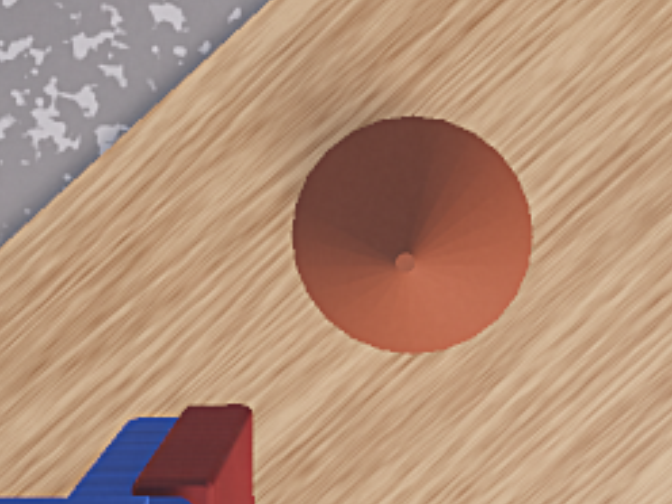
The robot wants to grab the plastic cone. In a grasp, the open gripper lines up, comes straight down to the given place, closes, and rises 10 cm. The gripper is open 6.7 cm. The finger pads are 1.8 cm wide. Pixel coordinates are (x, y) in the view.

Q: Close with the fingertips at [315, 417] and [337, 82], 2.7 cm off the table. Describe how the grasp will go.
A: The fingers miss it, and close on air.
